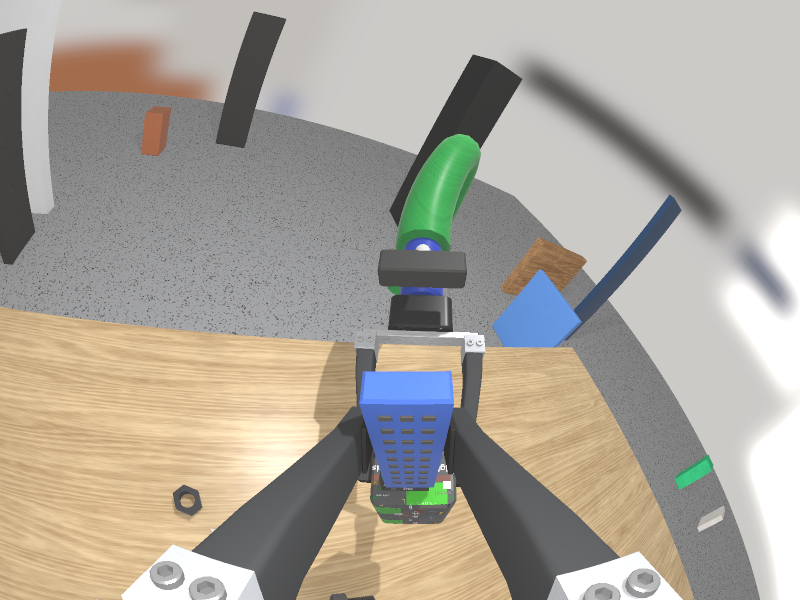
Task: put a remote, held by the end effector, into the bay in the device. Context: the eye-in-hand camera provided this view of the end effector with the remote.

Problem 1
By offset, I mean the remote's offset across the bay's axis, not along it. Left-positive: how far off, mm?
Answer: -4.1 mm
